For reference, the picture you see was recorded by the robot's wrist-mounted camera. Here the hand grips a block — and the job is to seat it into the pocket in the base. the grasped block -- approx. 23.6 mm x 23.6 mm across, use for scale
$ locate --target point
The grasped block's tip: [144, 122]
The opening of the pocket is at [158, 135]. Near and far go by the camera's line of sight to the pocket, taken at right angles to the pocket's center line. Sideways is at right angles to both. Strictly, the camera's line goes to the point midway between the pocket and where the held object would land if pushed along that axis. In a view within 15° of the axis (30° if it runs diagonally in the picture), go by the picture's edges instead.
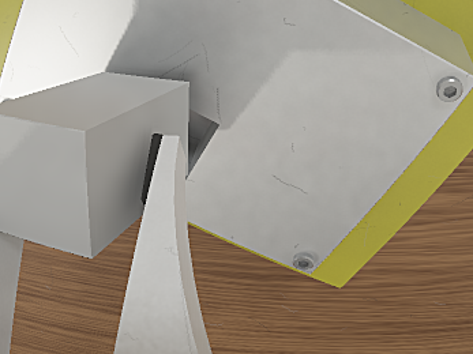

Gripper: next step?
Swing the block's back end 15 degrees to the right and 14 degrees further from the camera, pivoting on its tip. Twist it 29 degrees clockwise, as seen from its back end. Shift the block 4.6 mm to the right and 5.8 mm further from the camera. Then push it straight in.

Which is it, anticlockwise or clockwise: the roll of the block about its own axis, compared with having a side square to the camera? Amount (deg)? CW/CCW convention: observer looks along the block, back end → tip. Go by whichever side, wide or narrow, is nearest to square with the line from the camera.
clockwise, 33 degrees
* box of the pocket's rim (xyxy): [103, 78, 219, 185]
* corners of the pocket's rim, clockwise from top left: [133, 78], [219, 124], [182, 185], [103, 143]
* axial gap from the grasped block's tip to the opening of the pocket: 5.3 mm
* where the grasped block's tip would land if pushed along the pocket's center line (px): [150, 111]
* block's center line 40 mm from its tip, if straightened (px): [86, 234]
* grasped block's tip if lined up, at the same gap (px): [152, 146]
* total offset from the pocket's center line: 7.4 mm
